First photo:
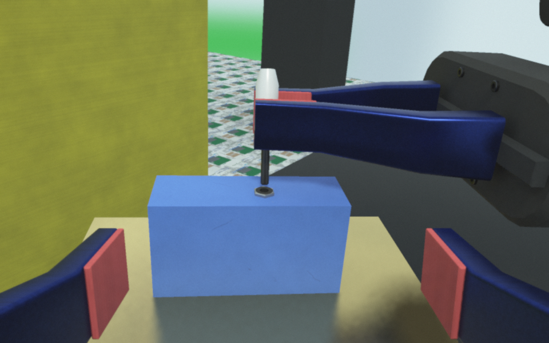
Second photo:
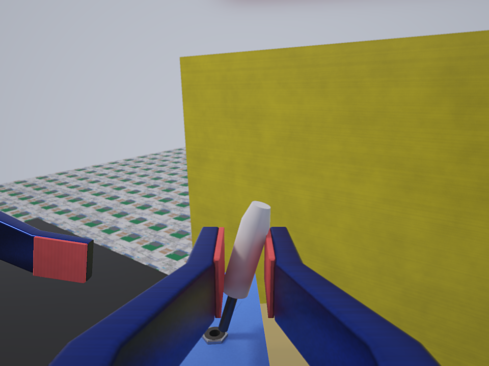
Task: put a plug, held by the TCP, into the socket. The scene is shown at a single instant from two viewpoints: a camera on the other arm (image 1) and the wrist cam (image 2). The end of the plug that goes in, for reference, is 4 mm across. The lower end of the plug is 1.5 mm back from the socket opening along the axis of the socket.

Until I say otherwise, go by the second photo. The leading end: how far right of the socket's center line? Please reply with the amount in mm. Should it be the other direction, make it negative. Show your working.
Leading end at [222, 330], socket at [214, 333]
Gap along the axis ≈ 1.5 mm
Pushed straight in, it lands at [222, 333]
Its miss has a component of 8.0 px right
Scale that way ≈ 2.55 px/mm
Offset = 8.0 / 2.55 = 3.1 mm
=> 3.1
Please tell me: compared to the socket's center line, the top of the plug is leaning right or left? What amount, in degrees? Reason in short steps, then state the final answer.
Leading end at [222, 330]
50 mm back along its center line: [258, 214]
If it were straight, that would be at [216, 209]
The difference has a component of 41.3 px right
At about 2.77 px/mm, that's 41.3 / 2.77 = 14.9 mm
Its top leans asin(14.9 / 50) = 17° that way, so its leading end points left
=> right, 17 deg
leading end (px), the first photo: [264, 184]
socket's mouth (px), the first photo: [264, 190]
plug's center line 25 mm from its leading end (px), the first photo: [265, 131]
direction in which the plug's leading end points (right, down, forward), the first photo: [-0.03, 0.99, 0.11]
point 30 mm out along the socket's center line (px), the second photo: [210, 264]
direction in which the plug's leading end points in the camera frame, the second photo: [-0.27, 0.93, 0.24]
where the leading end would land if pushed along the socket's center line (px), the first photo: [264, 187]
